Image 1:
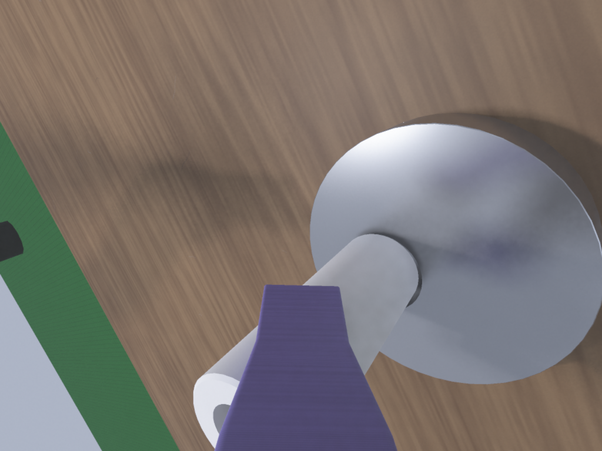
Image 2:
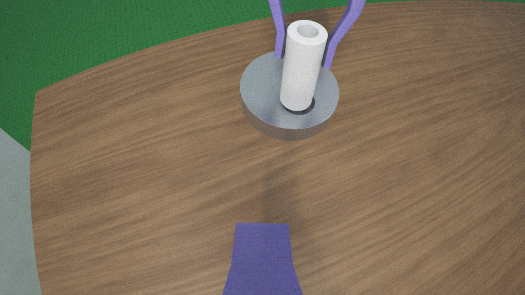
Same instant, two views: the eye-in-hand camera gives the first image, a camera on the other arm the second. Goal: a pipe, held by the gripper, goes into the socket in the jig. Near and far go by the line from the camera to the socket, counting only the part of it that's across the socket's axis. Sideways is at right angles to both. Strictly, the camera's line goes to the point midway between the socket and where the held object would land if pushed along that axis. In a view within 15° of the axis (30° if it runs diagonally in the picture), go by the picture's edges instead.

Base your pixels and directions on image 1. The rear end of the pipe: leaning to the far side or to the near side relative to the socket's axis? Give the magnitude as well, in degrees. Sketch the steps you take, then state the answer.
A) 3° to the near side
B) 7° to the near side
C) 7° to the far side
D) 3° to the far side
If it were straight, the pipe would be seen about 38° from end-on
It's seen about 35° from end-on
Its rear end leans 38 - 35 = 3° to the near side, so its tip points to the far side
Answer: A
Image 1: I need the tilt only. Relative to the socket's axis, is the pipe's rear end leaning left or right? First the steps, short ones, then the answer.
Tip at [378, 271]
30 mm back along its center line: [351, 303]
If it were straight, that would be at [347, 303]
The difference has a component of 2.4 px right
At about 2.48 px/mm, that's 2.4 / 2.48 = 1.0 mm
Its rear end leans asin(1.0 / 30) = 2° that way, so its tip points left
Answer: right
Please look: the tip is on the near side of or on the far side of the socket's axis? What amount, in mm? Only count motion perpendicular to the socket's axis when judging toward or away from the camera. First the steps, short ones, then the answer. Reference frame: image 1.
Image 1: tip at [378, 271], socket at [380, 273]
Image 2: tip at [295, 98], socket at [298, 100]
Let g be the gap along the axis, d the offset away from image 1's camera, and s the offset to the right in image 1
s ≈ -1.3 mm
In image 1 it looks -0.1 mm out along the axis: 0.61 g + 0.79 d = -0.1
In image 2 it looks 2.2 mm out along the axis: 0.6 g - 0.33 d + 0.73 s = 2.2
Solving: g = 3.6 mm, d = -2.9 mm
Answer: 2.9 mm to the near side
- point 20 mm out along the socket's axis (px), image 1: [361, 293]
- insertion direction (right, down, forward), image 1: [0.57, -0.36, 0.74]
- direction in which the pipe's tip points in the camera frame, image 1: [0.53, -0.35, 0.77]
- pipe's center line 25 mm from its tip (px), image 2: [298, 83]
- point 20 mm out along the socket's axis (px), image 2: [300, 90]
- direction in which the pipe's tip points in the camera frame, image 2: [-0.02, 0.49, 0.87]
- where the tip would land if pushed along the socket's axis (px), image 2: [295, 99]
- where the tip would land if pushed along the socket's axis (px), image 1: [381, 267]
